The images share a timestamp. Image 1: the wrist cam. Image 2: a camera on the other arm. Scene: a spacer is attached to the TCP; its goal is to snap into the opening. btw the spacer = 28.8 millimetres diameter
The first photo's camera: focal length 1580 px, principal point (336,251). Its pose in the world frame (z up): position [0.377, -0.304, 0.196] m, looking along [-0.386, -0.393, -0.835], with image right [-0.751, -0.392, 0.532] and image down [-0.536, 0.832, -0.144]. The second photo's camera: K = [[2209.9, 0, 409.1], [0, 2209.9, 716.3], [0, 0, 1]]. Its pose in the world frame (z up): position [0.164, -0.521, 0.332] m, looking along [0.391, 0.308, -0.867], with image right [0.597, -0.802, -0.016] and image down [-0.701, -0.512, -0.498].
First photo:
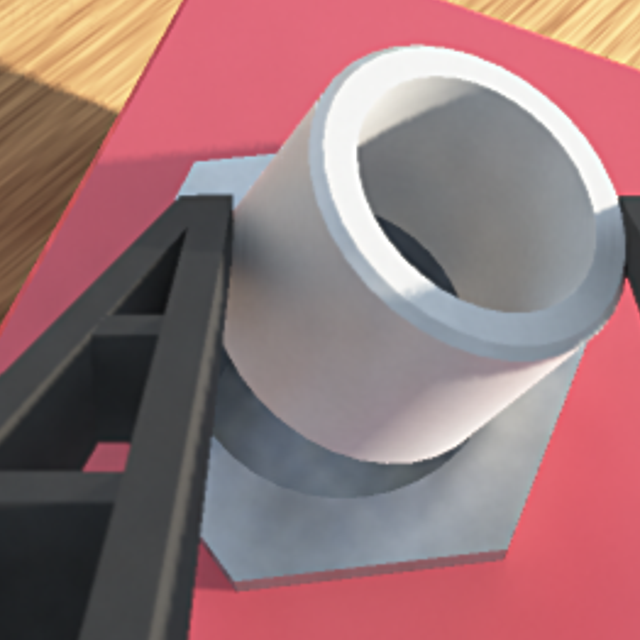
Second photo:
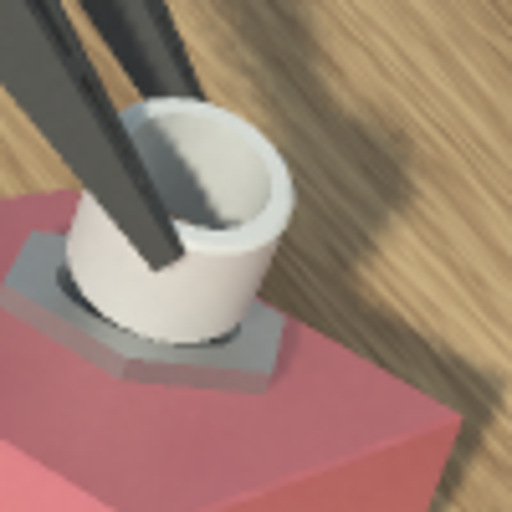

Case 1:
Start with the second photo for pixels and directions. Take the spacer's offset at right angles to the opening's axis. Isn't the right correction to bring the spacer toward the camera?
No
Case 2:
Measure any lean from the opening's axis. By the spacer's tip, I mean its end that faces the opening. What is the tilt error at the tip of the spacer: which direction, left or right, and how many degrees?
Left, 3°
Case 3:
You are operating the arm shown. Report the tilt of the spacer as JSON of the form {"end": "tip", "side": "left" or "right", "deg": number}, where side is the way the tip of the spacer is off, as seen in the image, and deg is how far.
{"end": "tip", "side": "left", "deg": 3}
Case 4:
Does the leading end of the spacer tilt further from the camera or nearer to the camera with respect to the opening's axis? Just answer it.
Further
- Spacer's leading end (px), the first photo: (361,311)
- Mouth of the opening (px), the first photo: (342,345)
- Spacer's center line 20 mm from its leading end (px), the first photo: (474,195)
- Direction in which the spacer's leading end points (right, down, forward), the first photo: [-0.43, 0.48, 0.76]
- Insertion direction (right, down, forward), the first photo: [-0.01, 0.42, 0.91]
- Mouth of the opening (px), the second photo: (149,300)
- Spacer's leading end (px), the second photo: (162,265)
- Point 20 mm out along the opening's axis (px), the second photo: (186,177)
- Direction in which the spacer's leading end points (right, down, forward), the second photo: [-0.34, 0.49, 0.81]
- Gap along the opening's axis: 6.5 mm
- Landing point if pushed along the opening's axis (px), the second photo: (150,305)
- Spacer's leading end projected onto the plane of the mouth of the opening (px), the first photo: (360,338)
